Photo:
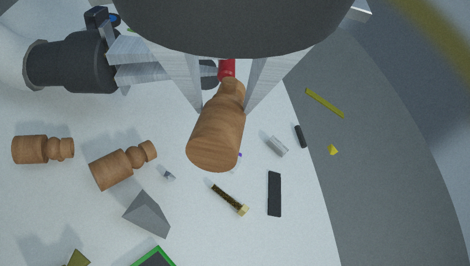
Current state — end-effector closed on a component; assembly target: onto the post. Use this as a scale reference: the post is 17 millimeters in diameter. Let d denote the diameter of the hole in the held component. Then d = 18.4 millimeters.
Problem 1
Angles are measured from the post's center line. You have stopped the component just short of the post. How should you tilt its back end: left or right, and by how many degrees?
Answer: Right, 10°
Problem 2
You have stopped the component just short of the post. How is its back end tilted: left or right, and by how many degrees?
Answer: Left, 10°
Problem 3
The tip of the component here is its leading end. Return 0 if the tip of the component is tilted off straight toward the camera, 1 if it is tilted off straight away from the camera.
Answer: 1
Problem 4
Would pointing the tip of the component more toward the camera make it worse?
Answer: No
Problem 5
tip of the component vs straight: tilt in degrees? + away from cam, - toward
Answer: +12°
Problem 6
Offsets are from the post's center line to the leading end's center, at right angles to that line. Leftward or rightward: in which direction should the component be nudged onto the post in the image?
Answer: Leftward
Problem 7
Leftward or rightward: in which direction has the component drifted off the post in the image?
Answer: Rightward
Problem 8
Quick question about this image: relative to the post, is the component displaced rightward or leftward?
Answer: It's displaced rightward.
